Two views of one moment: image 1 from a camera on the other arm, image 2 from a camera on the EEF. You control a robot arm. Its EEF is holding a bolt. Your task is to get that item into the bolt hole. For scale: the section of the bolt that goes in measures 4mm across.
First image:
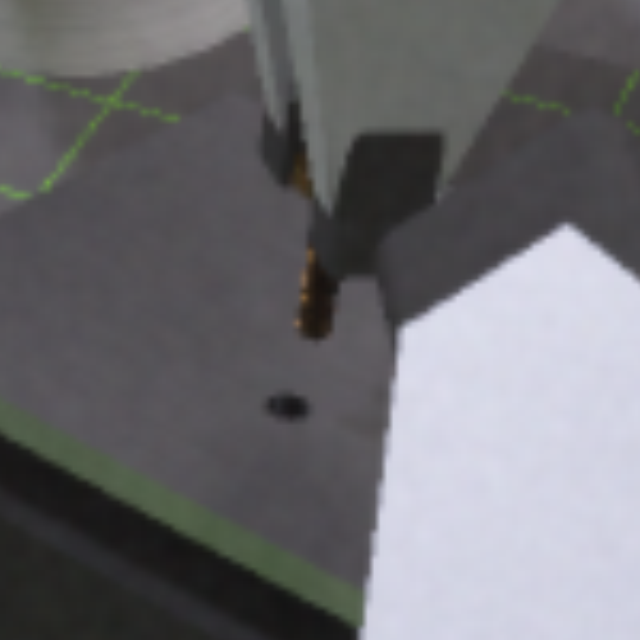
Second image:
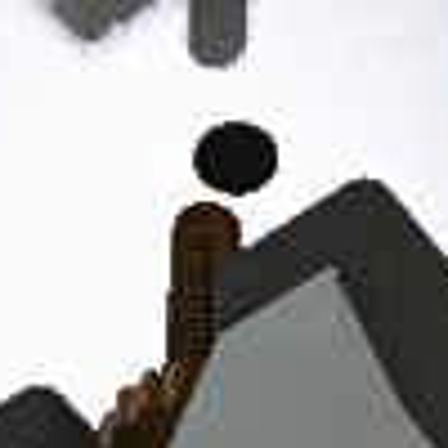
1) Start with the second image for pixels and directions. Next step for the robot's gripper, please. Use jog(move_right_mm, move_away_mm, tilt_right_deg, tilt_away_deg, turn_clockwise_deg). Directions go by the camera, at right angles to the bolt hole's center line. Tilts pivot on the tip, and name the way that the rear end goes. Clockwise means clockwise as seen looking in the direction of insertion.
jog(1.7, 1.0, 0, 0, 0)
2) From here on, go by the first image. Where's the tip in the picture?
(313, 332)
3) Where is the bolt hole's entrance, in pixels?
(288, 407)
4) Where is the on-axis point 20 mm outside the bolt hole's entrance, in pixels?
(312, 253)
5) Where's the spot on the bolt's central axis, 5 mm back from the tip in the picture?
(319, 293)
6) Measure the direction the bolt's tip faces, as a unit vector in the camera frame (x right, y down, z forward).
[-0.08, 0.89, 0.45]
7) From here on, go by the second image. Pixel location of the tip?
(206, 228)
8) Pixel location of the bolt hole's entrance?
(236, 158)
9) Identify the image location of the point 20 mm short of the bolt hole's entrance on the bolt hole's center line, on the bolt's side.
(237, 361)
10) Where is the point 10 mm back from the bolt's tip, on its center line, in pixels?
(203, 336)
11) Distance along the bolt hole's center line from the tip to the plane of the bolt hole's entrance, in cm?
0.94 cm
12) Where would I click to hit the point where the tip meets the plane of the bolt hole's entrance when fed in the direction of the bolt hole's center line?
(208, 143)
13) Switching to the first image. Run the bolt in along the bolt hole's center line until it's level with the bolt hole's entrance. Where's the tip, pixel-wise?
(302, 402)
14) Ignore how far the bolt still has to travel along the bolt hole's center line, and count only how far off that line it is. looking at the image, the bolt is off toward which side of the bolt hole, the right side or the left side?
the right side
